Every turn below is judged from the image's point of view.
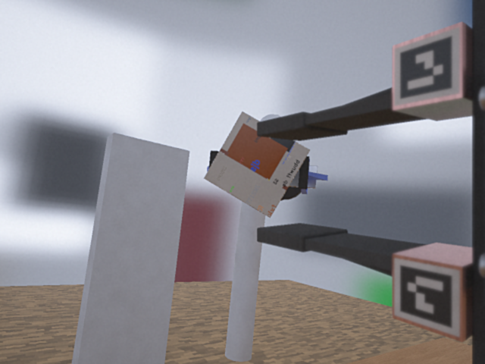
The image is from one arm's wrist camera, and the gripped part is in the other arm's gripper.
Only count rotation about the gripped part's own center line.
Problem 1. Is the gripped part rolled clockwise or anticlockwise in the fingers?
Clockwise
